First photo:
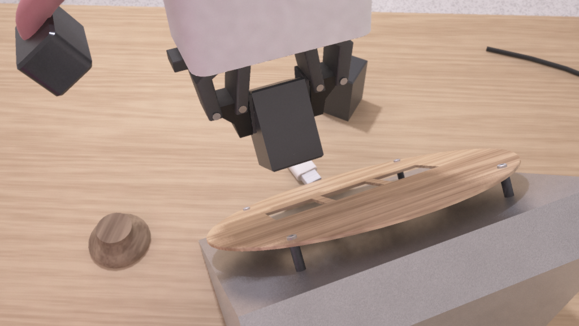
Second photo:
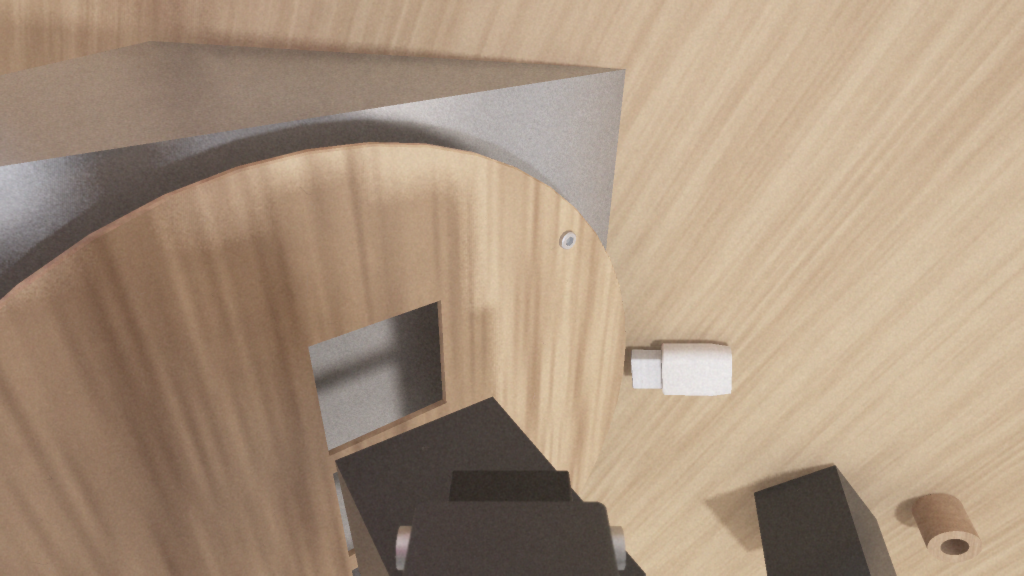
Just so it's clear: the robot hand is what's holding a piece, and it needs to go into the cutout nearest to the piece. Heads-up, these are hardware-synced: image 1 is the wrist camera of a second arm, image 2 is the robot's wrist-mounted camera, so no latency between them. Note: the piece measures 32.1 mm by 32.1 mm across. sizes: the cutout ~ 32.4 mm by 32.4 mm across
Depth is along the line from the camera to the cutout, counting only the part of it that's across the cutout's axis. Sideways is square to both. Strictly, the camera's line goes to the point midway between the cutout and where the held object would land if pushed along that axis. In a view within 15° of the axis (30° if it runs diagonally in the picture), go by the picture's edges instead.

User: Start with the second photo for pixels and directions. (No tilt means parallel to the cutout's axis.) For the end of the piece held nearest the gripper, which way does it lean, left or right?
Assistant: left
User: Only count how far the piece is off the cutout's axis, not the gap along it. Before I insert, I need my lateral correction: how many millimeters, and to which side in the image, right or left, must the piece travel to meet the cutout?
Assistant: 7.5 mm, right
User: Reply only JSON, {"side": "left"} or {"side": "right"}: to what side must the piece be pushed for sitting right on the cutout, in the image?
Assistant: {"side": "right"}
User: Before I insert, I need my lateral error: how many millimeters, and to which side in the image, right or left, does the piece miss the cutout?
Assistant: 7.5 mm, left
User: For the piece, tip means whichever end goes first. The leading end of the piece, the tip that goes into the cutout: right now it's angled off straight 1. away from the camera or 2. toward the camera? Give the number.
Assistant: 1
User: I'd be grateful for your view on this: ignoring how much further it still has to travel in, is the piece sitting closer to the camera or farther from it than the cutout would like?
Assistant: farther
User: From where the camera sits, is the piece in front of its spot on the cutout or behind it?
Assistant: behind
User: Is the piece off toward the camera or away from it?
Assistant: away
